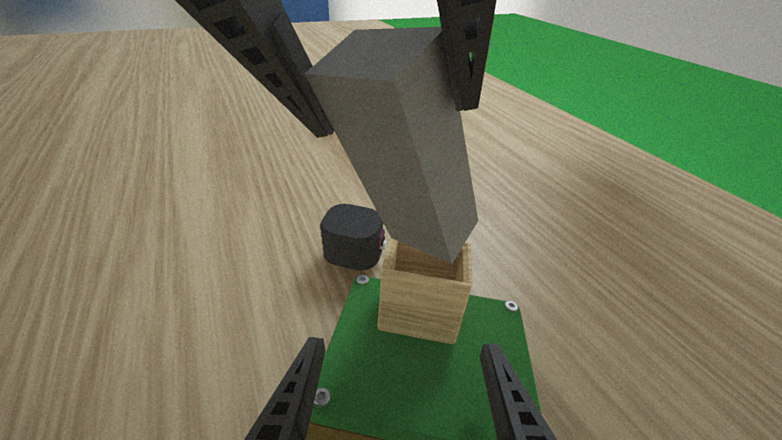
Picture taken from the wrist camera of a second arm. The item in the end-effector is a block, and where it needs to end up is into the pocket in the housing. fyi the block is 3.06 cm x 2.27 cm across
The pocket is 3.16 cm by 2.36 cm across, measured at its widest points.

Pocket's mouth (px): (429, 255)
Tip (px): (433, 229)
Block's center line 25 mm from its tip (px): (420, 191)
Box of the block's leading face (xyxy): [391, 201, 478, 264]
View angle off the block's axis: 38°
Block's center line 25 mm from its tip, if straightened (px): (442, 177)
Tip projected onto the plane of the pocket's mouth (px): (429, 255)
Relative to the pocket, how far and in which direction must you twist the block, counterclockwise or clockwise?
Twist it 28° counterclockwise.
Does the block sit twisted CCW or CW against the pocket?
It sits twisted 28° CW.
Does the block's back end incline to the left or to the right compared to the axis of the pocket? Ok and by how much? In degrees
17° left
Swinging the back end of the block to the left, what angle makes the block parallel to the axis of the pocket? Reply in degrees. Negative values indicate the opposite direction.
-17
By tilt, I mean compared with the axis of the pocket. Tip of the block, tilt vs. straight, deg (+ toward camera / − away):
-22°
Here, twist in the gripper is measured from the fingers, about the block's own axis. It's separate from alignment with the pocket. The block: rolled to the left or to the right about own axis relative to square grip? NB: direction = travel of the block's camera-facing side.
Left
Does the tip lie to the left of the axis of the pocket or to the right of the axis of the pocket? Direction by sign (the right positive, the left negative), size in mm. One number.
0.0
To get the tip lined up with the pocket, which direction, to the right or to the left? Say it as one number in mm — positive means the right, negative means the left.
0.0
